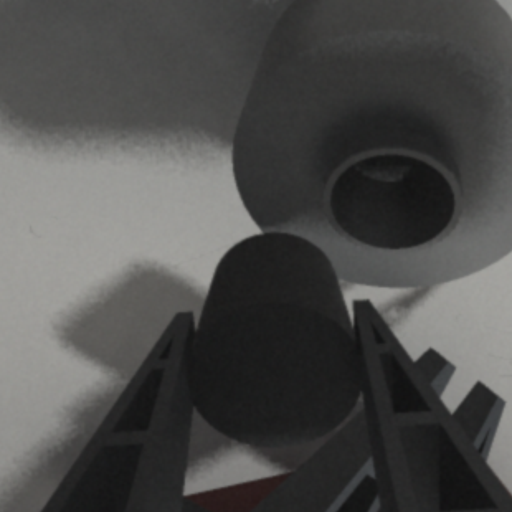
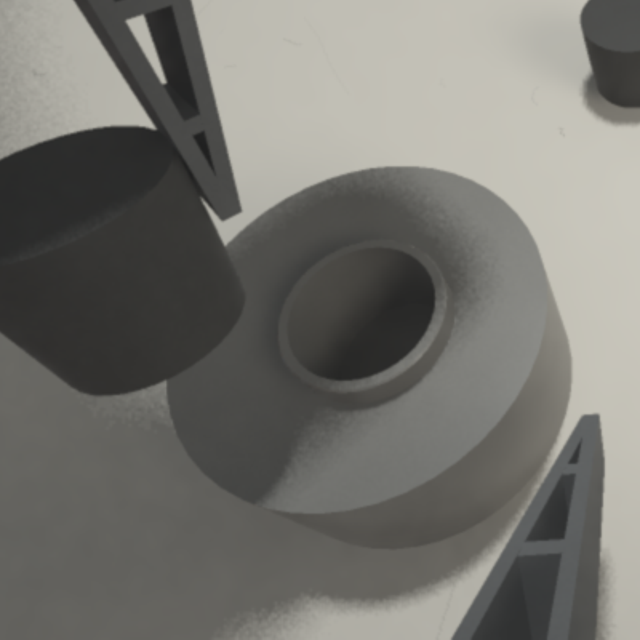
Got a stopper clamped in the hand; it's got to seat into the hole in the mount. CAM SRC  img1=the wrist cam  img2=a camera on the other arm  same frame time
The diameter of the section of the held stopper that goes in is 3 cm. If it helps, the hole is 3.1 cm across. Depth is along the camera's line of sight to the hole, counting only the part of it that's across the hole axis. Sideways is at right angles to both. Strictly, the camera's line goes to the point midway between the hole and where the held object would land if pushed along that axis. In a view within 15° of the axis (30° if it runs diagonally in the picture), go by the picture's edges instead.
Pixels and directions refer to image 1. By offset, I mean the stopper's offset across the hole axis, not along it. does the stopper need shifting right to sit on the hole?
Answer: yes

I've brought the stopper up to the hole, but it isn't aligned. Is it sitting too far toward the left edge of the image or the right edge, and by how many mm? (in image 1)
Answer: The left edge, 25.2 mm

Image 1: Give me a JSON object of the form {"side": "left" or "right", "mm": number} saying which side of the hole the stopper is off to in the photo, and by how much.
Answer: {"side": "left", "mm": 25.2}

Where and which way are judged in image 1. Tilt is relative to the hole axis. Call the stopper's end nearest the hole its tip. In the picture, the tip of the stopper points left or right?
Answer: left

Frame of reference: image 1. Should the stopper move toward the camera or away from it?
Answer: toward

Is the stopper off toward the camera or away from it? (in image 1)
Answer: away

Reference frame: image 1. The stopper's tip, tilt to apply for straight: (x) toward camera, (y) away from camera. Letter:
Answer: x
